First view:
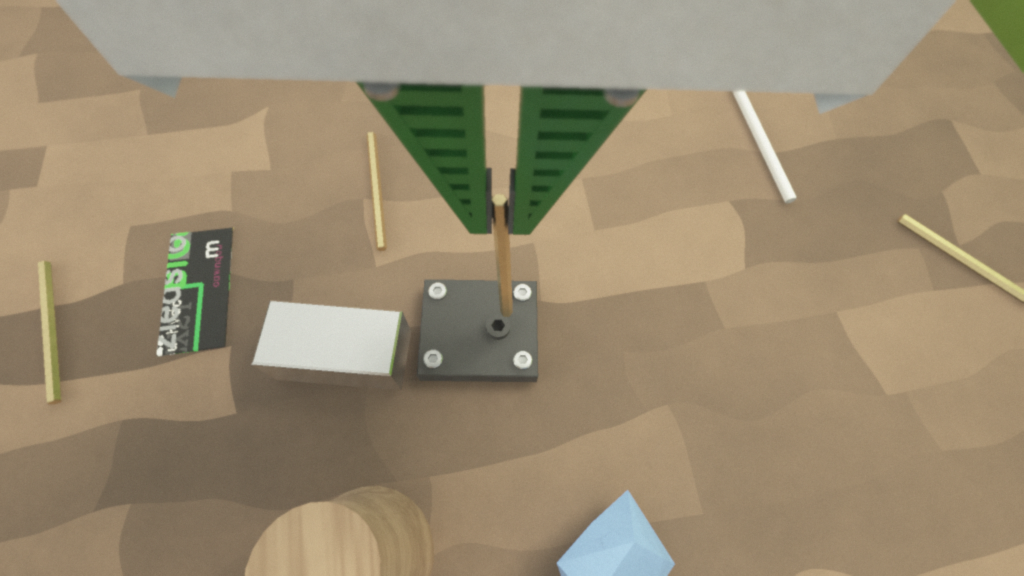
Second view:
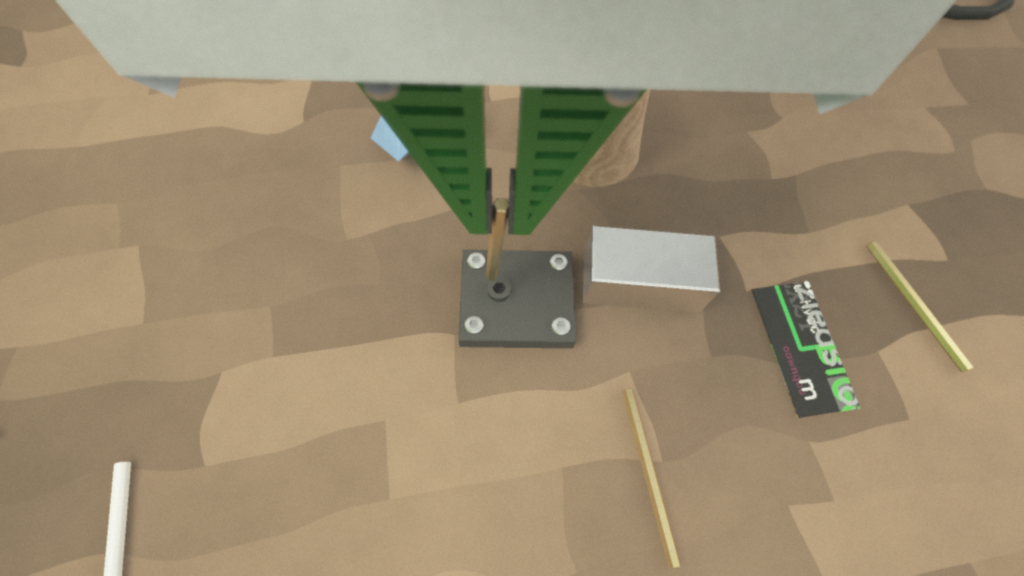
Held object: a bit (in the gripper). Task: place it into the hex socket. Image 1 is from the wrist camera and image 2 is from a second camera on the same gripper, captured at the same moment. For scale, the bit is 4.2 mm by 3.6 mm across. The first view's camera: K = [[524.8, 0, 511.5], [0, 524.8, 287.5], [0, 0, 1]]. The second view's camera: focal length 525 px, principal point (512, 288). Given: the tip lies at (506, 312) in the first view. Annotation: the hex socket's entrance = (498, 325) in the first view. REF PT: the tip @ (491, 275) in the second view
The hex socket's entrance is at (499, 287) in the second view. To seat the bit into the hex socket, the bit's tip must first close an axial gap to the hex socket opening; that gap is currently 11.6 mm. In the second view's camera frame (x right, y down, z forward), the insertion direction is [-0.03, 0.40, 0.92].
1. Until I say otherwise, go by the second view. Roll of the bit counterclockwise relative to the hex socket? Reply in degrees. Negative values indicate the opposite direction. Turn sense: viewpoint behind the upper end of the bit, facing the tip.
0
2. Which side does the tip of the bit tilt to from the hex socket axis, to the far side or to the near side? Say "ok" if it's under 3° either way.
far side
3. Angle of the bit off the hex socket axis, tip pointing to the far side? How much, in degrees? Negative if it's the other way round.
7
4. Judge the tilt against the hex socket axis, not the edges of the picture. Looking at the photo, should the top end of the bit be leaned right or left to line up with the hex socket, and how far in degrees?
Left, 3°
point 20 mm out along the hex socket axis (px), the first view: (498, 304)
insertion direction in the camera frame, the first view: [-0.03, 0.40, 0.92]
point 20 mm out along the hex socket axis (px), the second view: (499, 263)
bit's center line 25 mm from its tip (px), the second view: (494, 250)
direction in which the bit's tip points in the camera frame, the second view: [-0.08, 0.28, 0.96]
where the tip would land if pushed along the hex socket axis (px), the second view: (491, 289)
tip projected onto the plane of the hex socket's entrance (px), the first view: (505, 324)
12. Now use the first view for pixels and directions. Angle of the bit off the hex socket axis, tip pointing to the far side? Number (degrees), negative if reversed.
-7
